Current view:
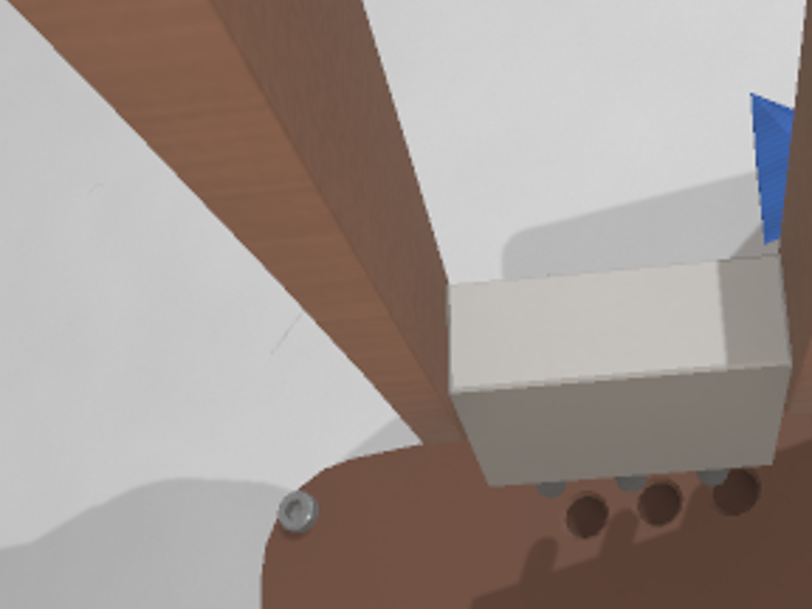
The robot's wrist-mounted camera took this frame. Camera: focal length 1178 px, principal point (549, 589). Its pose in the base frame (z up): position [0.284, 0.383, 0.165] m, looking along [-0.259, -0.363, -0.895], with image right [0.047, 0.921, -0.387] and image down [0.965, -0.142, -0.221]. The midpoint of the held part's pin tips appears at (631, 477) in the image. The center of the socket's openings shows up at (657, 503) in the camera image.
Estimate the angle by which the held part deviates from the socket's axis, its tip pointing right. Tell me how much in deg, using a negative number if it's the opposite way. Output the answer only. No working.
-17

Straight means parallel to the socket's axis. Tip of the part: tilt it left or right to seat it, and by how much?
Right by 17°

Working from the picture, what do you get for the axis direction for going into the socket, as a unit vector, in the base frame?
[0.00, 0.00, -1.00]

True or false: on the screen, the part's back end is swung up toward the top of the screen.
True

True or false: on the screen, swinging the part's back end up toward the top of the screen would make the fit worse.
True

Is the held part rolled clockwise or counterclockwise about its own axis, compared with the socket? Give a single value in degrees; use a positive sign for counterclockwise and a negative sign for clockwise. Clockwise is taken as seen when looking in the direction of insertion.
0

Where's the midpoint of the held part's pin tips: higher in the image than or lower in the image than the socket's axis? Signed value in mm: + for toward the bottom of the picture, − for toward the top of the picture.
-1

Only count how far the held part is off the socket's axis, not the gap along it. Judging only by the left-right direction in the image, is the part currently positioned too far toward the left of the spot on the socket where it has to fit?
Yes

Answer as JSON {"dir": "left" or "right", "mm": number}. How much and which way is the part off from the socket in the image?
{"dir": "left", "mm": 1}

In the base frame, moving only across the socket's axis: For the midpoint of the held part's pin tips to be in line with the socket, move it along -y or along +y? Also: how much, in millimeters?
1 mm +y

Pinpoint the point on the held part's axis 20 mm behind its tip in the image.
(621, 389)

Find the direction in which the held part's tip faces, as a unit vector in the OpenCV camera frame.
[0.10, 0.27, 0.96]

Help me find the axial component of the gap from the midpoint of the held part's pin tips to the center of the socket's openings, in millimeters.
5

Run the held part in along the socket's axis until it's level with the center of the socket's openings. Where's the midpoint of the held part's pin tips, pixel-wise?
(645, 491)
